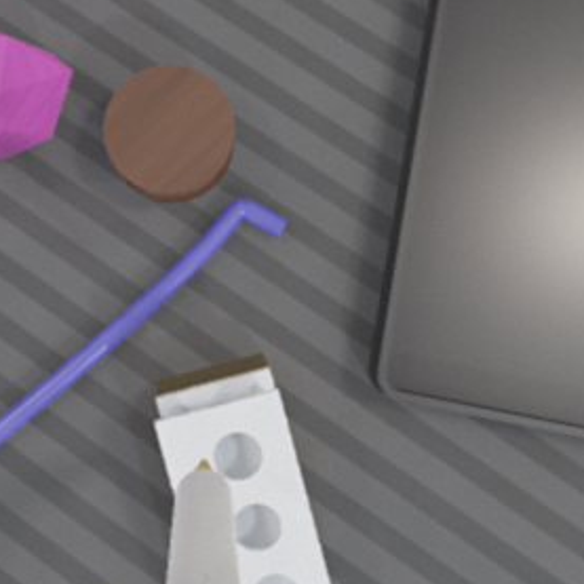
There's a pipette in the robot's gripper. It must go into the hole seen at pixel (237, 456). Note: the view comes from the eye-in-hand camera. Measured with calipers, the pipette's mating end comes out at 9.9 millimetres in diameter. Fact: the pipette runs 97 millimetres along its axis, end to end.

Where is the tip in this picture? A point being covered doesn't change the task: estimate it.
(204, 462)
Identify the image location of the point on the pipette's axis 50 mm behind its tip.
(203, 557)
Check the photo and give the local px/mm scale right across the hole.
3.7
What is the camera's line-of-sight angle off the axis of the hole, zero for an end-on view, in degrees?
21.4°
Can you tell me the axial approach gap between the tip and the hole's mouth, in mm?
18.2 mm
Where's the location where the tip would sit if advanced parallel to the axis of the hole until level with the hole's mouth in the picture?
(201, 436)
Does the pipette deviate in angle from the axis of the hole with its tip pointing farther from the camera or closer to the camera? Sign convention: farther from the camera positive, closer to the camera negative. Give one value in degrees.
2.8
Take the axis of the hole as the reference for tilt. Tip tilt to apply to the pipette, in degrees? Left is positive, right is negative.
+1.6°
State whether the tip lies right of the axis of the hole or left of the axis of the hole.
Left
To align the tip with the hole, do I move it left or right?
Right
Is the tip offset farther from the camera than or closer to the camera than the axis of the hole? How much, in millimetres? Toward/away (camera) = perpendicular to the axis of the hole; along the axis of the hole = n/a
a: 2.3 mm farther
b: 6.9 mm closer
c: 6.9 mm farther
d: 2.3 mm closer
b
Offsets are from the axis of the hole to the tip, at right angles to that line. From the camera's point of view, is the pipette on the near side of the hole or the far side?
The near side.
